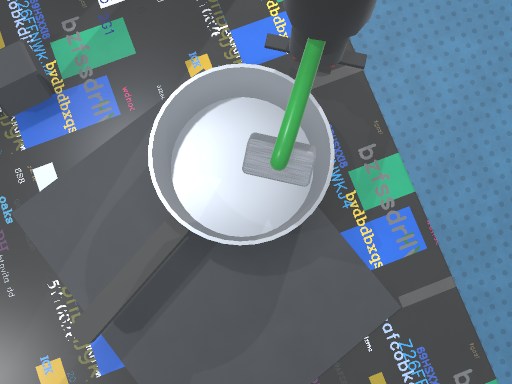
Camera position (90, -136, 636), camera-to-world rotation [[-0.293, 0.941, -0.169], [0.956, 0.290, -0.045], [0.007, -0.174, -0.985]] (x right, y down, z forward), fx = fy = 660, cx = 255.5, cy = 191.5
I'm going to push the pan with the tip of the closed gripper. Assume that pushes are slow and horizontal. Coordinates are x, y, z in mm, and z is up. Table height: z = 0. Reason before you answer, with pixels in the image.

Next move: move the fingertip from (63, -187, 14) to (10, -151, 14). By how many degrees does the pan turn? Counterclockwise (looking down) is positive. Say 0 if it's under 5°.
Center of mass: (236, 167)
Path: (208, 264) to (260, 222)
Looking along the push, its line passes 54 mm right of the center of mass.
Pushing on the right turns it counterclockwise.
Answer: 24
